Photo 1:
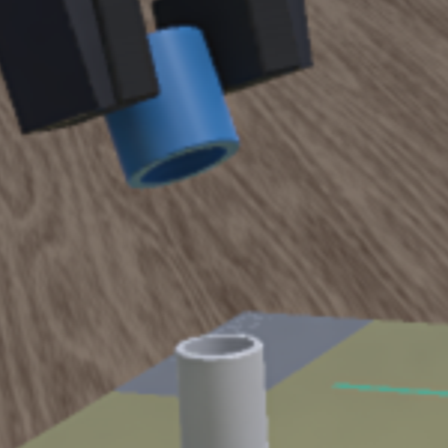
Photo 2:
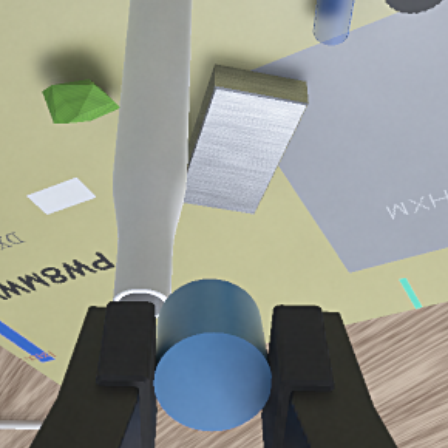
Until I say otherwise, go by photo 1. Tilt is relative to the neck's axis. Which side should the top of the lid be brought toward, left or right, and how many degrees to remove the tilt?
Right, 15°
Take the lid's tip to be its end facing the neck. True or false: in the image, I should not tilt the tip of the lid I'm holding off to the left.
False
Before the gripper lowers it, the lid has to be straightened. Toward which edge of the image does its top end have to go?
Right
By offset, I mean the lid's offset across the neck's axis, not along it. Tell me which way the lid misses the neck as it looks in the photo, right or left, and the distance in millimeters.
Left, 3 millimeters
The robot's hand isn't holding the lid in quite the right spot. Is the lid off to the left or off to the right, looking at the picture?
It's off to the left.
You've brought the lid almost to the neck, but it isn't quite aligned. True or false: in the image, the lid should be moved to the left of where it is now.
False
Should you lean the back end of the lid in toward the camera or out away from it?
toward
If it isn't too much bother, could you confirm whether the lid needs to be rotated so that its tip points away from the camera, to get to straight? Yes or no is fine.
Yes
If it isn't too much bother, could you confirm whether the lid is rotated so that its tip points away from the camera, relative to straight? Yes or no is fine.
No
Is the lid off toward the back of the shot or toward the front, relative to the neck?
Toward the back
